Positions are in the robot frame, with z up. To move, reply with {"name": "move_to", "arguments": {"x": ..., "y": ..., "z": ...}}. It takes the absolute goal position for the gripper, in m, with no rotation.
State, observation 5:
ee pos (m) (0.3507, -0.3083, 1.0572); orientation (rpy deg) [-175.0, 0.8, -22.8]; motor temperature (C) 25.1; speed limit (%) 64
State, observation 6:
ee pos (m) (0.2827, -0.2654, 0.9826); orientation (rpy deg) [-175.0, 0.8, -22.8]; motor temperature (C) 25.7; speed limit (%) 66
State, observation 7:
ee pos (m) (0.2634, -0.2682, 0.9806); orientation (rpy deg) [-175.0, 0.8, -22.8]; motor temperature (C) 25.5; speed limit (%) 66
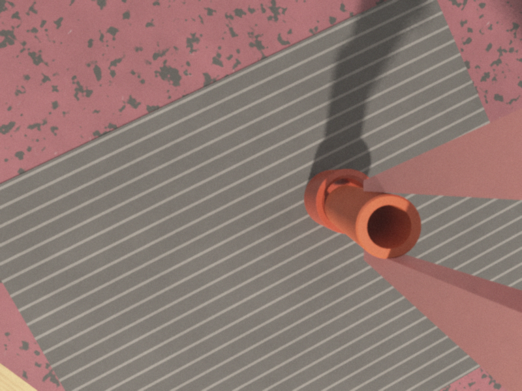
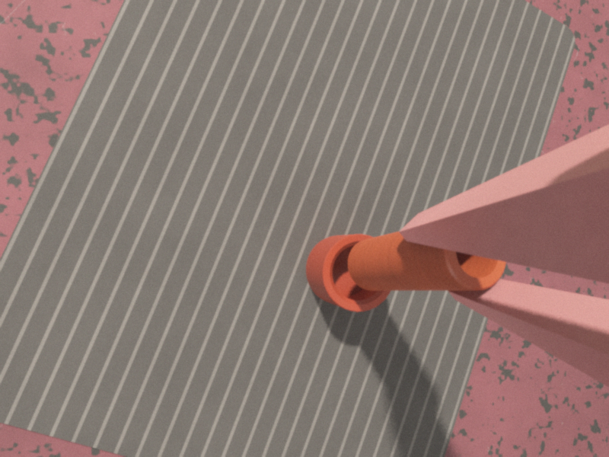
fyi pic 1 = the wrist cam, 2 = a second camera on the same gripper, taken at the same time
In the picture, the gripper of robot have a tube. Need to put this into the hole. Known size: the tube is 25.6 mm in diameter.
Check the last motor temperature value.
25.5 C
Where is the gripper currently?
(0.2634, -0.2682, 0.9806)
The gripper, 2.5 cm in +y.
{"name": "move_to", "arguments": {"x": 0.2634, "y": -0.2432, "z": 0.9806}}
